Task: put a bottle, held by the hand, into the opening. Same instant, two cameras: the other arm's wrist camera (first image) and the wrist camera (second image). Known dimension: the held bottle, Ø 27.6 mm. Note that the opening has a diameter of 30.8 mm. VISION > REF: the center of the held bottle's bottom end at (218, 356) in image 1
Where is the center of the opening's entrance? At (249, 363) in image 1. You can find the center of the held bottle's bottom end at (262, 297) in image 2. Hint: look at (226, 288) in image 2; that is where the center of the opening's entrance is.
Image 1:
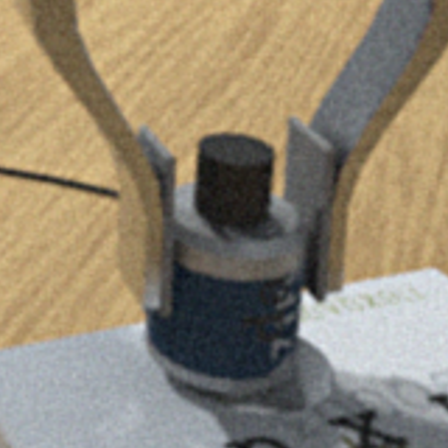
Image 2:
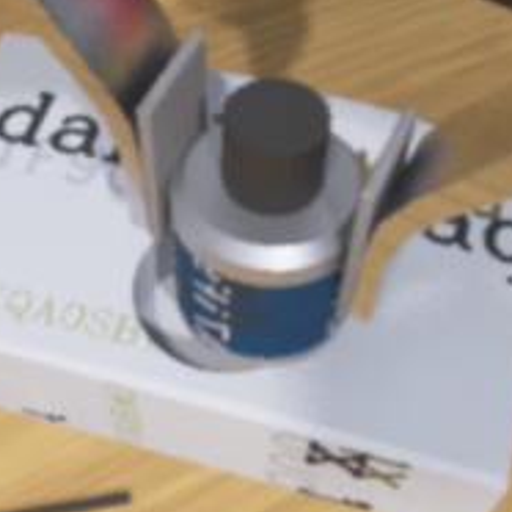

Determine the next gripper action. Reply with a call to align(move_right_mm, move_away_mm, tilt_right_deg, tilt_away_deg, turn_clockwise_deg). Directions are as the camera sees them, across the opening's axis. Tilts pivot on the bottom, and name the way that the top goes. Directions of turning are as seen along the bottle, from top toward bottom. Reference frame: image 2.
align(-5.8, 2.5, 0, -2, 0)
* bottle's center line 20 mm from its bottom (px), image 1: (226, 258)
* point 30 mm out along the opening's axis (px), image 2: (228, 174)
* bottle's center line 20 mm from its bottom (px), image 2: (268, 220)
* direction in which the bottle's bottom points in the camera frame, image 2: [0.03, 0.39, 0.92]
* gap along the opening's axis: 2.0 mm
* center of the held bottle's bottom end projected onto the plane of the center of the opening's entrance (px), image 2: (262, 303)
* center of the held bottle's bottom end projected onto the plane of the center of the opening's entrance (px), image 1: (217, 366)

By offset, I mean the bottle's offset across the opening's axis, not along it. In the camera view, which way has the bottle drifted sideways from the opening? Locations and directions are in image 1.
To the left

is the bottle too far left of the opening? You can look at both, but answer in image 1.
yes
